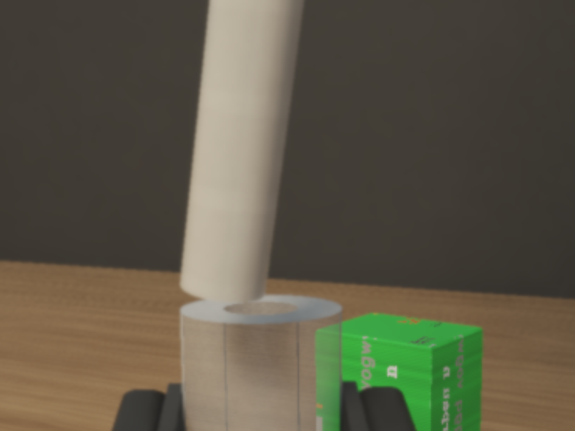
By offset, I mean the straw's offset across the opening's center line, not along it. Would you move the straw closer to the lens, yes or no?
No
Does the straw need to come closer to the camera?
No.
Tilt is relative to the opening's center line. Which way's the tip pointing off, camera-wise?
Away from the camera.
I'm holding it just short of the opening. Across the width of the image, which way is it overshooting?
To the left.
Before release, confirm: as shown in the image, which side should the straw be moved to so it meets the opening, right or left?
Right
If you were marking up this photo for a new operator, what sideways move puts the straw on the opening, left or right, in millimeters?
Right, 3.9 mm
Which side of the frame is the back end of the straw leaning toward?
Right
